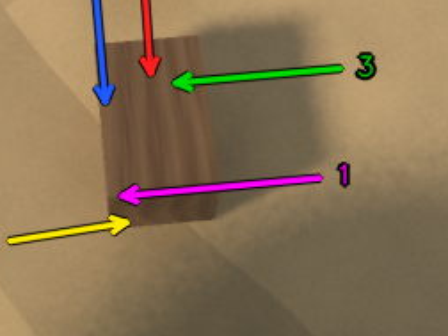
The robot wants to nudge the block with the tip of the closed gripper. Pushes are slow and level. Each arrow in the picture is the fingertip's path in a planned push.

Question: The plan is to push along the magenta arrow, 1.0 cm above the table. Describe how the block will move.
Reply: It slides, and turns clockwise by about 65° (seen from above).
